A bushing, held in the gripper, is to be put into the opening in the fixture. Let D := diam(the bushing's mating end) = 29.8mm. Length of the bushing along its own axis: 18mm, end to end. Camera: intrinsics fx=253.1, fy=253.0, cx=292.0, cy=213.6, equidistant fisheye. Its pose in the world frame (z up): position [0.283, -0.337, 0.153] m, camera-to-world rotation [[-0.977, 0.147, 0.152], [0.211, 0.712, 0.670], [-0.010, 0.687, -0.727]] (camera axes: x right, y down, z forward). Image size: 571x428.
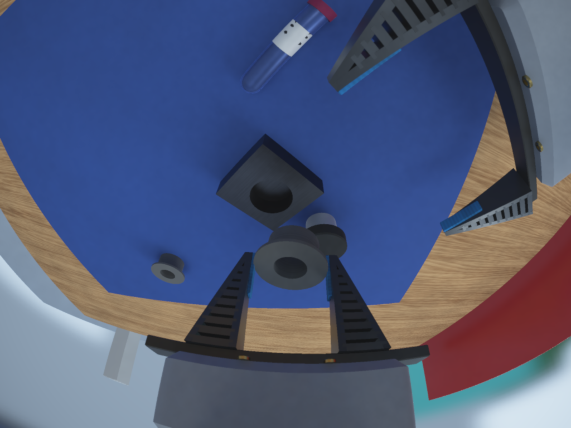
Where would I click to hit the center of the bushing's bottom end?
[293, 244]
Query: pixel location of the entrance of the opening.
[271, 197]
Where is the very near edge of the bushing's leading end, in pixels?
[296, 225]
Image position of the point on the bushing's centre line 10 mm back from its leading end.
[291, 257]
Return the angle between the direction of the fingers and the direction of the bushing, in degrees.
7 deg
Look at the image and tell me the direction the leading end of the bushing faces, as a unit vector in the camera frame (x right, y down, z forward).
[0.10, -0.61, 0.79]
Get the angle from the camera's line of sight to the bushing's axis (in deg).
45 deg
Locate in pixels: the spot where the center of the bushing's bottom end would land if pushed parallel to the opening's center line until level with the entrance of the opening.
[294, 197]
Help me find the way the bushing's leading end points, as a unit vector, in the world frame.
[-0.07, 0.12, -0.99]
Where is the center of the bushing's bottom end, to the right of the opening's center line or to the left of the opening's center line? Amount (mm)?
Right, 16.2 mm
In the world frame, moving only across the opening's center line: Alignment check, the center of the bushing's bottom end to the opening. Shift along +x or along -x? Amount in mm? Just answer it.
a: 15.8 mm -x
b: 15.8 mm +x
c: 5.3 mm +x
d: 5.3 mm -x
b
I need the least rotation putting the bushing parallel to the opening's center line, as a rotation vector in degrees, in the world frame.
[-7, -4, 0]
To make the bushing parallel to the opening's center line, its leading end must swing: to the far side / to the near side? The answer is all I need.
Near side
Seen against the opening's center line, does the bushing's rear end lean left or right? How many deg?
Left, 6 deg
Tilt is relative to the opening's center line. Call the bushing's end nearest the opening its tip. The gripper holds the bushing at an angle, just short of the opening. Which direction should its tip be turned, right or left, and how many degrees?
Left, 6 degrees
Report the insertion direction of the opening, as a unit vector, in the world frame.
[0.00, 0.00, -1.00]
